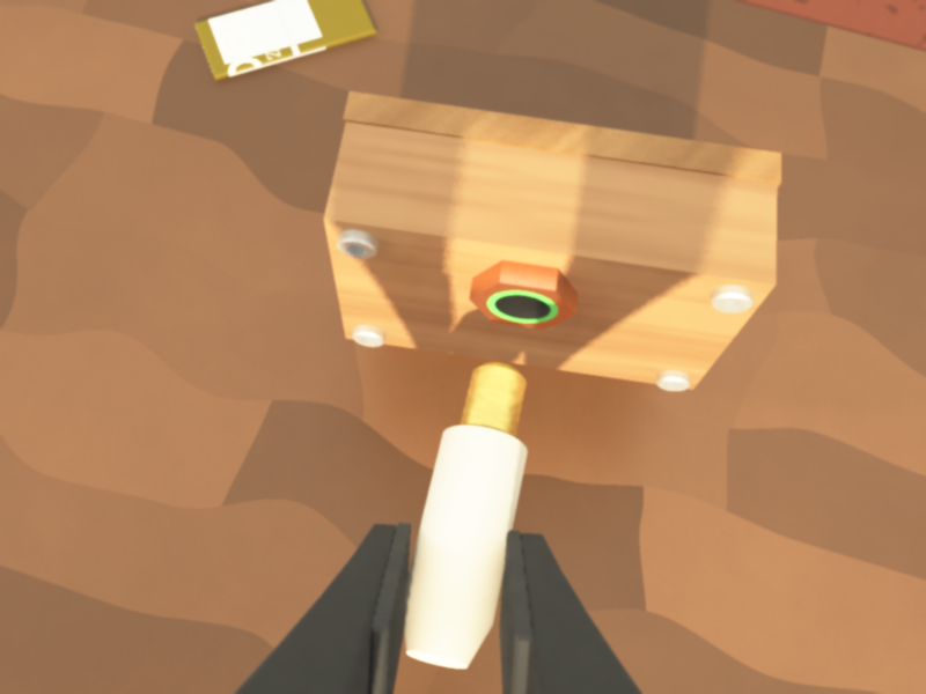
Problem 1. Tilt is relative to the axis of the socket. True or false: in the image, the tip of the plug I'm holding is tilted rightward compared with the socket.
True
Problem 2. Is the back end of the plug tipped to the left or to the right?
left
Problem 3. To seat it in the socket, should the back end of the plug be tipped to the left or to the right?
right
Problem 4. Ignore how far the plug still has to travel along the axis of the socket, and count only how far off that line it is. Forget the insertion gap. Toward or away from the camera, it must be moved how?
Toward the camera
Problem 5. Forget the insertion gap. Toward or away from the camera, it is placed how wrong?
Too far away from the camera
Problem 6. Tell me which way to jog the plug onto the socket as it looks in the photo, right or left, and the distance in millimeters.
Right, 2 millimeters
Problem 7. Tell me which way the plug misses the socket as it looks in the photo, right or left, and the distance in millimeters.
Left, 2 millimeters
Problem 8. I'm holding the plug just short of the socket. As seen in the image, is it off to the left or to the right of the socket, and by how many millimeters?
To the left, 2 mm
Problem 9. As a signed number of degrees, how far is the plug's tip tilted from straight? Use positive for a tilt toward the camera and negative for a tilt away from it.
-4°
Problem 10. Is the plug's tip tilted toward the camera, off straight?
No.
